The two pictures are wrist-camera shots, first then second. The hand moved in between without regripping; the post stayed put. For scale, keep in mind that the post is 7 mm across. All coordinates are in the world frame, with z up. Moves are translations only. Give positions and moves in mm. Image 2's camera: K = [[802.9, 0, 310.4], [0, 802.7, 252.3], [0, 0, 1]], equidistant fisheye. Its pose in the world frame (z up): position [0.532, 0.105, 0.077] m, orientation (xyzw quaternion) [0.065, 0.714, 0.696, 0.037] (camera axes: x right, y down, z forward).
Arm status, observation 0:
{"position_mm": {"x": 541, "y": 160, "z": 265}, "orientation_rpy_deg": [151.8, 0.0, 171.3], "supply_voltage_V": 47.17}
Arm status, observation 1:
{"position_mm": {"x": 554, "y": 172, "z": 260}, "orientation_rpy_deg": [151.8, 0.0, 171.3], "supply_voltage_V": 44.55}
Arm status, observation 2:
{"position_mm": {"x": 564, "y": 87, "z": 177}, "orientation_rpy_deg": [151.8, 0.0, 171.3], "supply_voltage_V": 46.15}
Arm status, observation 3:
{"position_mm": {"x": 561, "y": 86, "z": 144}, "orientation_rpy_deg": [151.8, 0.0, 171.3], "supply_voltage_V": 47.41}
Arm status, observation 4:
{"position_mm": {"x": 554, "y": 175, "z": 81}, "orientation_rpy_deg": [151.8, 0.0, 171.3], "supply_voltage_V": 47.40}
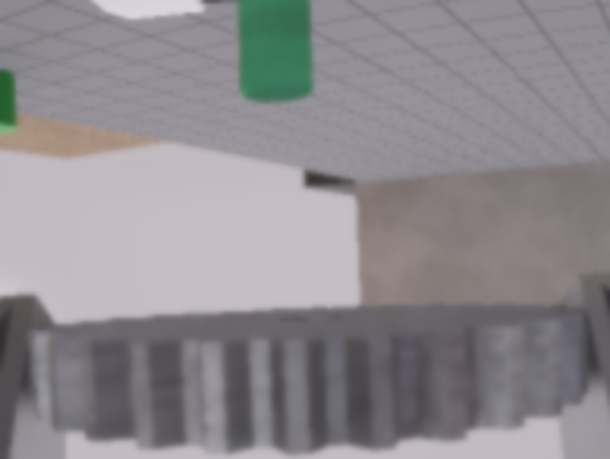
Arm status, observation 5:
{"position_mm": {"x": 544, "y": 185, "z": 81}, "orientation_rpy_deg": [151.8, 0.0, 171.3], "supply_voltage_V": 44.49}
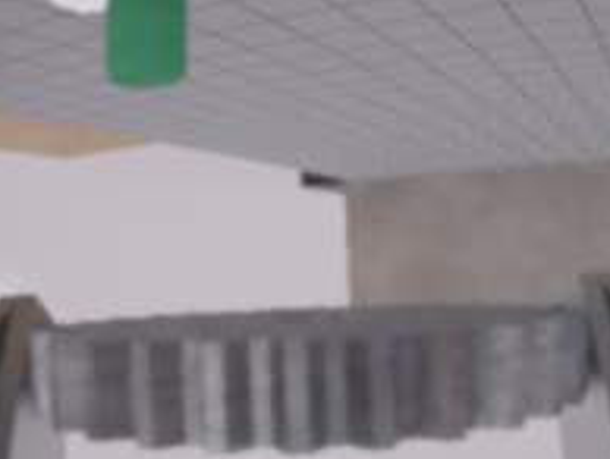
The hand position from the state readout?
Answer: {"x": 544, "y": 185, "z": 81}
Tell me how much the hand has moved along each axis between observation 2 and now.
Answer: {"x": -20, "y": 98, "z": -96}
